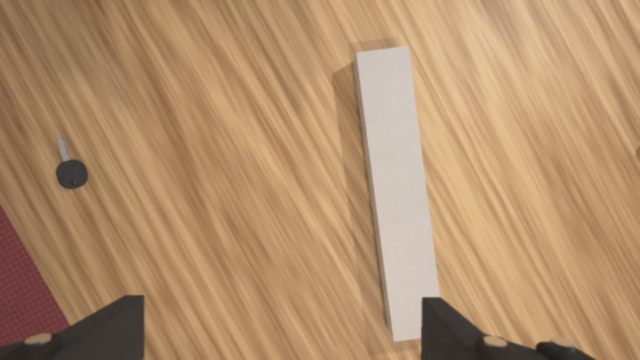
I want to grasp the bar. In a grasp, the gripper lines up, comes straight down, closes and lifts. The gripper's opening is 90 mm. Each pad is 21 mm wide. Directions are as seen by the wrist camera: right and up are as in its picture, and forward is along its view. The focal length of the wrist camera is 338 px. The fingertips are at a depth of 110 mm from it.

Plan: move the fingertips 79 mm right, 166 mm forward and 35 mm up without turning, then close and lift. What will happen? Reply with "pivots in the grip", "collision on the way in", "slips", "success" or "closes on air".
success

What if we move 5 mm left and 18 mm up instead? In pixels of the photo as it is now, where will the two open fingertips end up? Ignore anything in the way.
(129, 270) and (406, 272)

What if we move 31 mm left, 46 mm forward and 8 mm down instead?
(128, 300) and (324, 302)

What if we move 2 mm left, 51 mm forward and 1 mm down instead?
(195, 282) and (385, 283)
